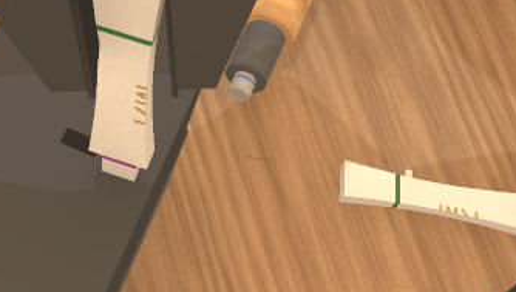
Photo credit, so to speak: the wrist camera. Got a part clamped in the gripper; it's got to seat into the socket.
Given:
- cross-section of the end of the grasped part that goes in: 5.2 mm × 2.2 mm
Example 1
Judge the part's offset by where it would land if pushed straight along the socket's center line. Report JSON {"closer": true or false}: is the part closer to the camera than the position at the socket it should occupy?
{"closer": true}
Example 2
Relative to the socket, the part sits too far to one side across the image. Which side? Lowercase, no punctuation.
right
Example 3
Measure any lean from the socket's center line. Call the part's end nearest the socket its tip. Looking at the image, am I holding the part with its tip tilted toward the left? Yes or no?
No
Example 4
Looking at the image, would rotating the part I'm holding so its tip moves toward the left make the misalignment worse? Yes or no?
No
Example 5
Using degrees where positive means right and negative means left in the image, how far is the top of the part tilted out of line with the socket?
-6°
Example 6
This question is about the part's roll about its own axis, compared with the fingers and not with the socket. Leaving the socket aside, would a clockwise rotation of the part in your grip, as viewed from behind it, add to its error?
Yes
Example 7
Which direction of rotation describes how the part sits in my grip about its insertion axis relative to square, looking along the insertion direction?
Clockwise
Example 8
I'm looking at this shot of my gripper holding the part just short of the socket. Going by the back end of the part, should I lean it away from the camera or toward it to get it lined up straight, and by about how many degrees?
Toward the camera, 2°
